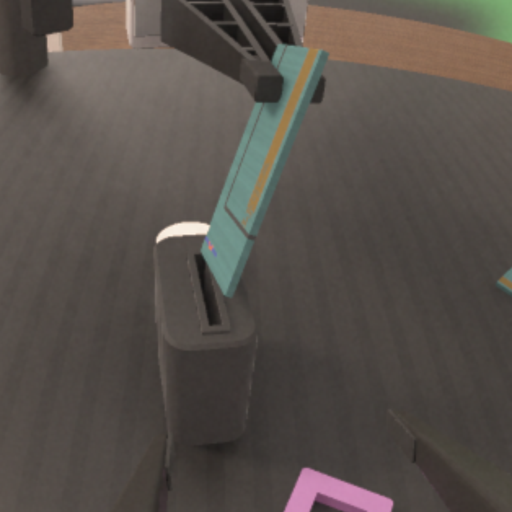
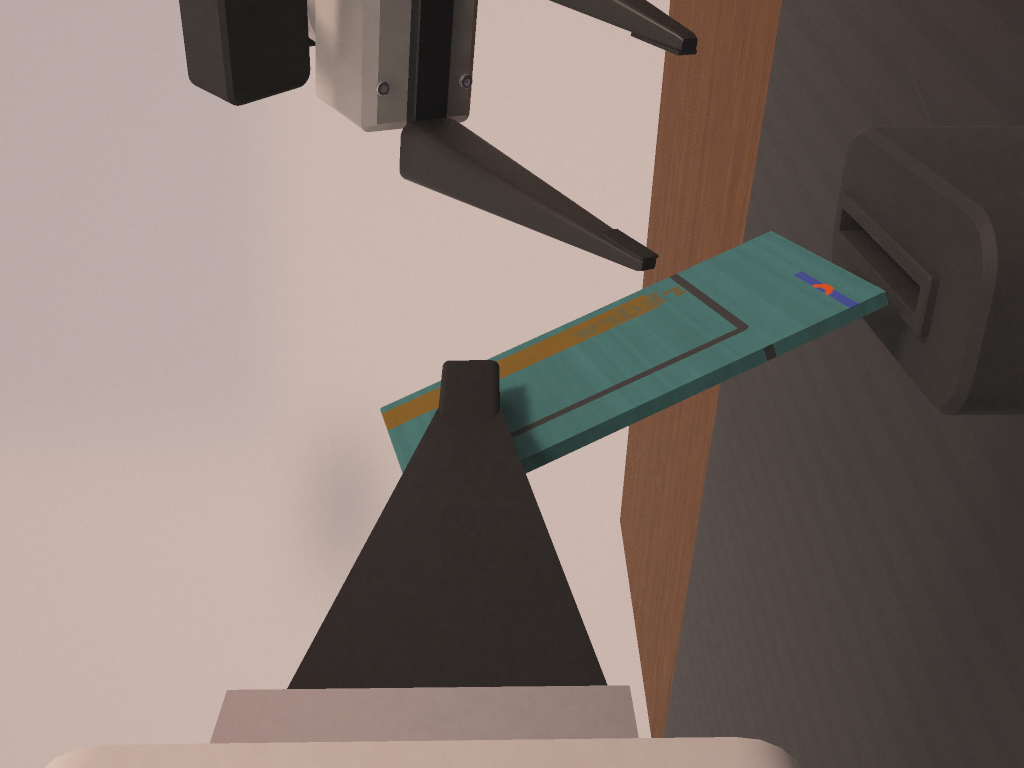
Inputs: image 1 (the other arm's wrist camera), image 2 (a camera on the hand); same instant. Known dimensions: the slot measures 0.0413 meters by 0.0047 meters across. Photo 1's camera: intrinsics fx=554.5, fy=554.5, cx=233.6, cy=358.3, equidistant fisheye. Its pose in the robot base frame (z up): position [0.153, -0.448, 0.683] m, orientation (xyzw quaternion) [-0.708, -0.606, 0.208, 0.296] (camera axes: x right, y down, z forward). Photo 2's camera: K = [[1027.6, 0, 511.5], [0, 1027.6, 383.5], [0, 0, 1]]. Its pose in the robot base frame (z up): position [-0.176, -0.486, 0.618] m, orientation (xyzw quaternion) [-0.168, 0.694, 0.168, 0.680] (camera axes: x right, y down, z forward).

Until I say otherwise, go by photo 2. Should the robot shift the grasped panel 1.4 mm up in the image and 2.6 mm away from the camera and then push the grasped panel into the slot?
No. That move goes the wrong way. Tilt the grasped panel's tail end 23° up in the image and 7° away from the camera, pivoting on its tip. Shift the grasped panel 1.4 mm up in the image and 2.6 mm toward the camera. Then guide it straight in.

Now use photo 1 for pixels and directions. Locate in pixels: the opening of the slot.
(207, 286)

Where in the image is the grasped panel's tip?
(214, 272)

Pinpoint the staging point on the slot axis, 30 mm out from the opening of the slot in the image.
(210, 219)

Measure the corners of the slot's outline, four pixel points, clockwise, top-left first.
(194, 253), (205, 253), (222, 324), (209, 325)

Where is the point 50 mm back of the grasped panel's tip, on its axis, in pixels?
(264, 142)

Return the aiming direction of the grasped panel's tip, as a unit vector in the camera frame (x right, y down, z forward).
[-0.34, 0.82, 0.46]

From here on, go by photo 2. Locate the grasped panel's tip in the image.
(825, 264)

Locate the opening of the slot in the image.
(874, 256)

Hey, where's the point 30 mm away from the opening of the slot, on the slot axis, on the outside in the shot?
(707, 256)

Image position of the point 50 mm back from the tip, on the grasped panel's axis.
(577, 377)

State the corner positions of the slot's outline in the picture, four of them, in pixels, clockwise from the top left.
(841, 207), (919, 287), (914, 314), (837, 230)

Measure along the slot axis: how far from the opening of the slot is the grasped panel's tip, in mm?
7.9 mm

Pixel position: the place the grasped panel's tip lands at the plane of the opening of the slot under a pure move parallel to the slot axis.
(868, 263)

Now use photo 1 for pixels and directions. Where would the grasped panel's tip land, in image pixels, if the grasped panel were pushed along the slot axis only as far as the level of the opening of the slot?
(214, 289)
